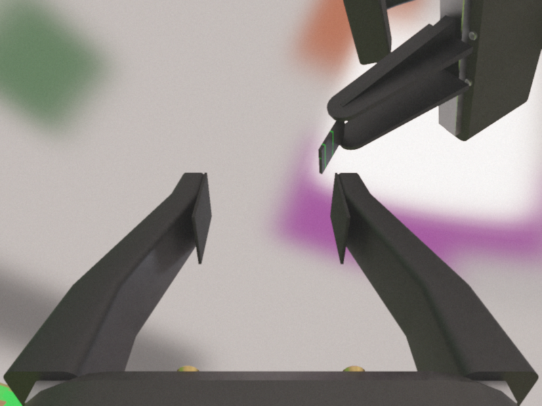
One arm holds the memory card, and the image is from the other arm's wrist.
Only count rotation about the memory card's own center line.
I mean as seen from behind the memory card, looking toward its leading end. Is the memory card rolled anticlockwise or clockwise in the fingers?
anticlockwise

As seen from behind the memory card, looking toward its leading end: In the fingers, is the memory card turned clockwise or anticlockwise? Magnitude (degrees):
12° anticlockwise

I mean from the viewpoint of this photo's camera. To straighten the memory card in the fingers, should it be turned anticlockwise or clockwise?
anticlockwise

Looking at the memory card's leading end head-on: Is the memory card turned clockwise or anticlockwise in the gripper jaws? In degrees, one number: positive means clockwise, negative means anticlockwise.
12
